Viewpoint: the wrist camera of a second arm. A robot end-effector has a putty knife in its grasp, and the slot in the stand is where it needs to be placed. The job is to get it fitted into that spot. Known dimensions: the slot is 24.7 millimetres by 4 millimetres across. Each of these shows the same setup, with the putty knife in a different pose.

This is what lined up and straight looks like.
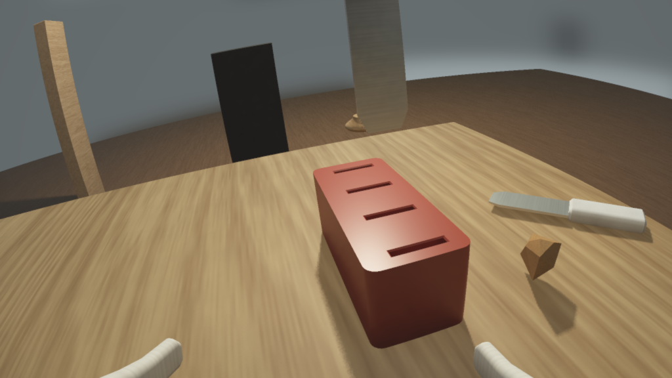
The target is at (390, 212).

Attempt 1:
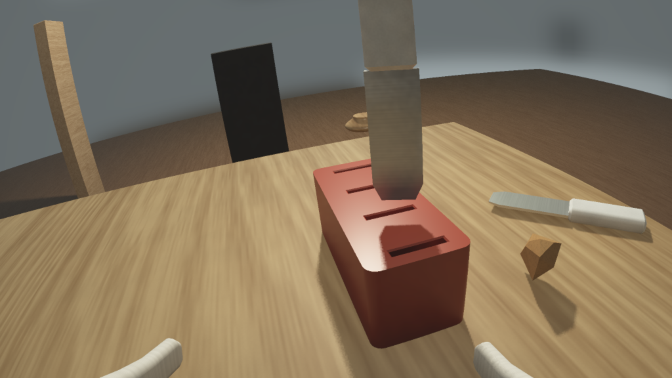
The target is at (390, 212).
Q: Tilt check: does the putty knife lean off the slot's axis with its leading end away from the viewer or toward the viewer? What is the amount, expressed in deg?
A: away, 1°
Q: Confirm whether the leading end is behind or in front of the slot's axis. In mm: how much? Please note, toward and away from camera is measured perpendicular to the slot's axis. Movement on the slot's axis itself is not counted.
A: in front, 3.6 mm
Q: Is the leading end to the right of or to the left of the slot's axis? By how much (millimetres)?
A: right, 4.2 mm
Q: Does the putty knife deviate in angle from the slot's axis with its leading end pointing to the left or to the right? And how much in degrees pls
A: left, 1°
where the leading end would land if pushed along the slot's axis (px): (399, 215)

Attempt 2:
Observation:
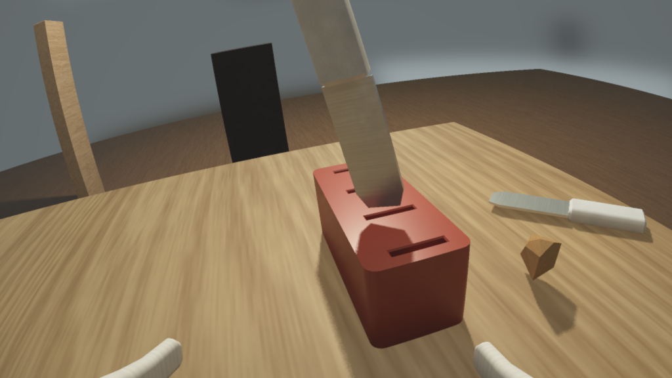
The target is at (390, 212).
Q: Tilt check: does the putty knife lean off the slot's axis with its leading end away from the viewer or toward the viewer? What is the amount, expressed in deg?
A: away, 1°
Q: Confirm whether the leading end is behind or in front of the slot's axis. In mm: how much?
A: in front, 6.1 mm
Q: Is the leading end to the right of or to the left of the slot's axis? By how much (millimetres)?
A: left, 2.7 mm
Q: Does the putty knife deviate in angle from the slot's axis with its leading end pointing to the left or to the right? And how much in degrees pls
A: right, 11°
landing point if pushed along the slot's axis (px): (385, 218)

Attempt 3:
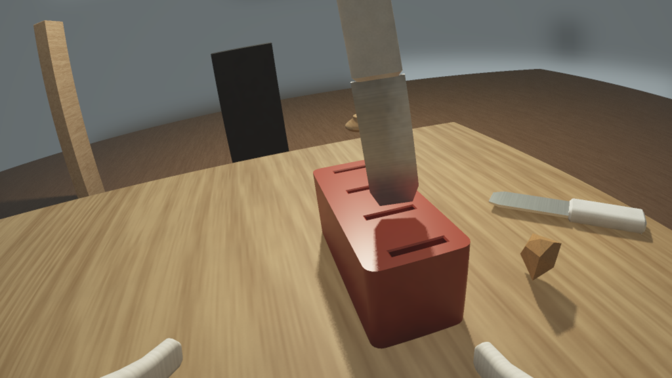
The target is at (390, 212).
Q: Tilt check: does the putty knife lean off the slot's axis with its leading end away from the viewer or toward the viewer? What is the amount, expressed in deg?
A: away, 2°
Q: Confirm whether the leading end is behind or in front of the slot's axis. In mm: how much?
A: in front, 1.0 mm
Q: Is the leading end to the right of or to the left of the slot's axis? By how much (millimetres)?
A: right, 3.0 mm
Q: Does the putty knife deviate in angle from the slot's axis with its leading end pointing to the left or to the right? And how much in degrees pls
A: right, 4°
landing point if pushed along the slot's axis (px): (396, 212)

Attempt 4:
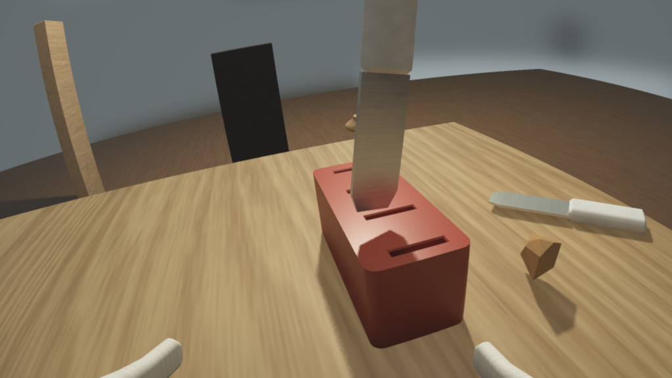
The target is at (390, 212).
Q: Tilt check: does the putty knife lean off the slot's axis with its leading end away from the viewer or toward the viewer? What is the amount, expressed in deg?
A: toward, 4°
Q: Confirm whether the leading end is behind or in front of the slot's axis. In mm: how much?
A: in front, 12.1 mm
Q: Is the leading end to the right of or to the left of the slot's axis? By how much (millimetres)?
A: left, 8.0 mm
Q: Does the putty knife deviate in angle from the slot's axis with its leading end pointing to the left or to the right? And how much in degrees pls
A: left, 10°
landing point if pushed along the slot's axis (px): (374, 226)
